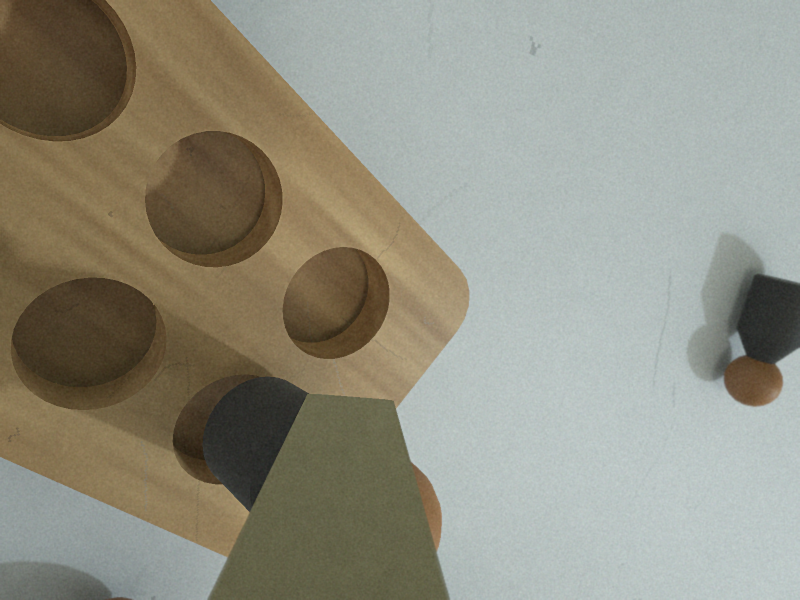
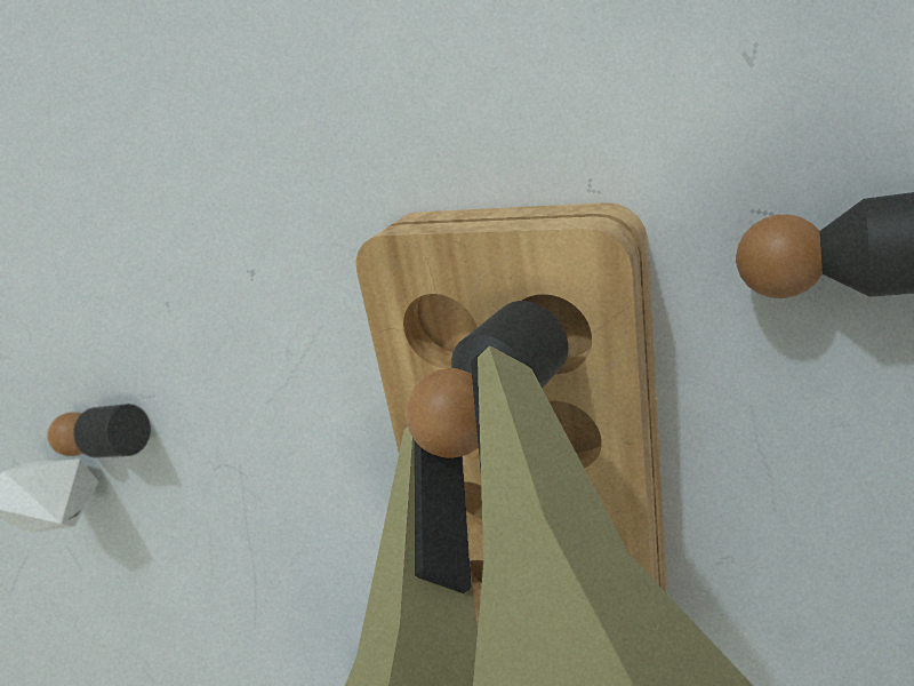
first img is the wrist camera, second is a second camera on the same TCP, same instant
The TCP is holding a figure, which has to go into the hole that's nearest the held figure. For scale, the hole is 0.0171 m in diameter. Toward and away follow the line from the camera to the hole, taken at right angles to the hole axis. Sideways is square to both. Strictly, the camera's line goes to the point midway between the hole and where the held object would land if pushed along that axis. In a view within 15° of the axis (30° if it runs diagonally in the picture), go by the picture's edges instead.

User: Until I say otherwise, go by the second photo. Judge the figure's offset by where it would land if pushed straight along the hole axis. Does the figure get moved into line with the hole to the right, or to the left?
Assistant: right
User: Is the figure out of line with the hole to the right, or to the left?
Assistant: left
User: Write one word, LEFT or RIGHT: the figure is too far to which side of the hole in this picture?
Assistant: LEFT
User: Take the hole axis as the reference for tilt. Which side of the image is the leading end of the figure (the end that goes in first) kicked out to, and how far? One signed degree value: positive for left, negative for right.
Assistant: -8°
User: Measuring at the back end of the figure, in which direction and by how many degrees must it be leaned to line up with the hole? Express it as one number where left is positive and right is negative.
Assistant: -8°
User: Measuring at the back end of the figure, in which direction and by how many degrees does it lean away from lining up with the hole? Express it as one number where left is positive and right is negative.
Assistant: +8°
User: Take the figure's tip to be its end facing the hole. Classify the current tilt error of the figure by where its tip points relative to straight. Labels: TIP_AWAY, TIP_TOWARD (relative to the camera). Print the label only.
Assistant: TIP_TOWARD
